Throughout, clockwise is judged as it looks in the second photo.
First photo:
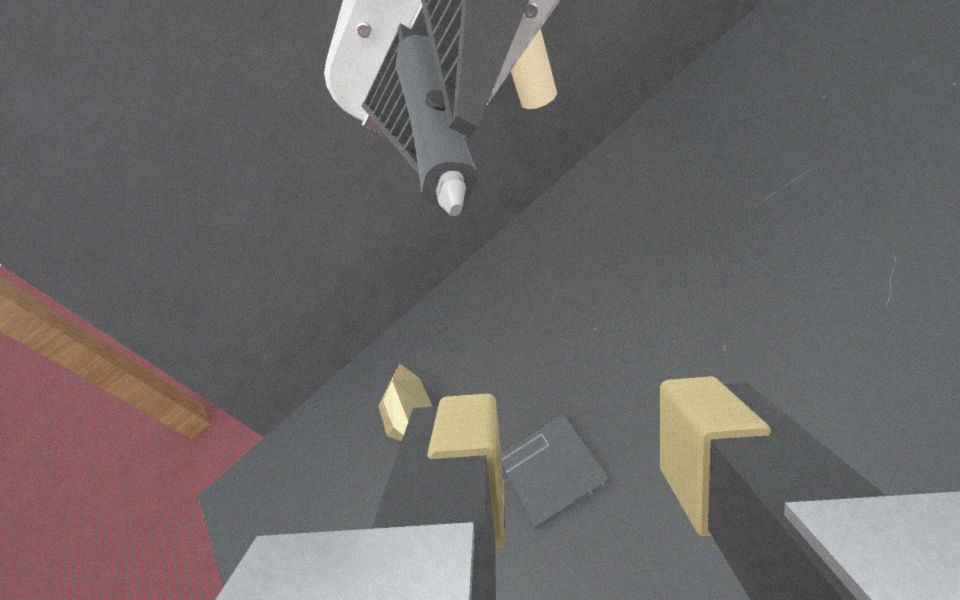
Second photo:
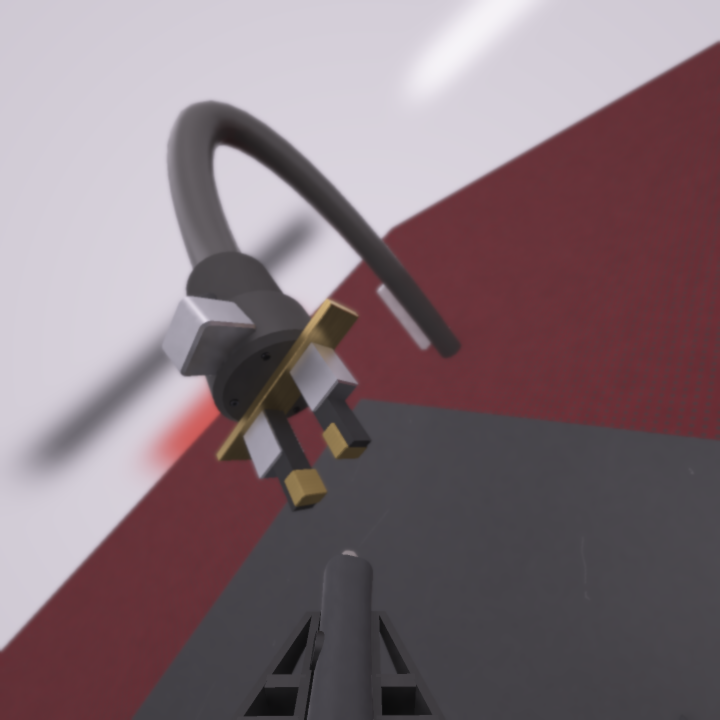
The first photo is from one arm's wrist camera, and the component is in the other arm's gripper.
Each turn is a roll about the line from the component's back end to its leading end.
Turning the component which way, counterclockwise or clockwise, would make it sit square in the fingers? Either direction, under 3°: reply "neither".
Counterclockwise
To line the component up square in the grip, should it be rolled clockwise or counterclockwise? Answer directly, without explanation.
Counterclockwise
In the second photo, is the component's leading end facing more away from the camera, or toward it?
Away
